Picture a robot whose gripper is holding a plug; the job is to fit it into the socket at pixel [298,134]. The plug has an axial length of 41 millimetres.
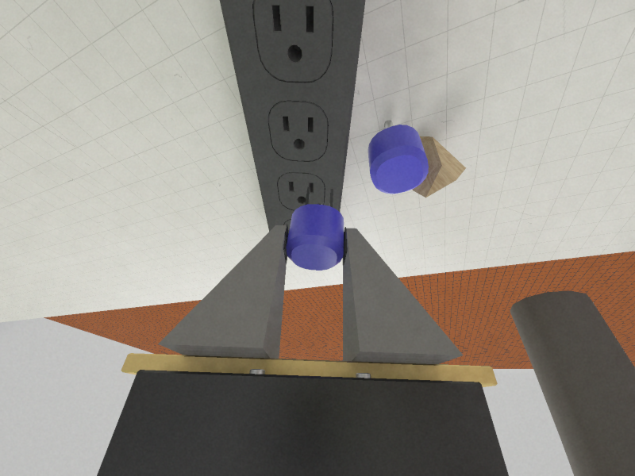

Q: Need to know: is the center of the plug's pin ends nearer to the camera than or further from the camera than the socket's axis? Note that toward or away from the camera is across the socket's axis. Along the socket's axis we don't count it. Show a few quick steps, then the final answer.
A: Leading end at [320, 198], socket at [298, 134]
Gap along the axis ≈ 17.0 mm
Pushed straight in, it lands at [321, 179]
Its miss has a component of 40.5 px further from the camera
Scale that way ≈ 1.51 px/mm
Offset = 40.5 / 1.51 = 26.8 mm
So: further
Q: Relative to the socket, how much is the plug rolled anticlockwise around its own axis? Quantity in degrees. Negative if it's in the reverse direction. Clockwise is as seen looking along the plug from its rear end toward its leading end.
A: -1
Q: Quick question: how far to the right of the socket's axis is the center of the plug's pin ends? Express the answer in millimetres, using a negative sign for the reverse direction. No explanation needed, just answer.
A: 17.0
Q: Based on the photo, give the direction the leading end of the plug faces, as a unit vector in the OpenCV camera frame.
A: [0.08, -0.79, 0.61]
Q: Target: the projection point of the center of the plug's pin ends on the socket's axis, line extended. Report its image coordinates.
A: [294, 152]
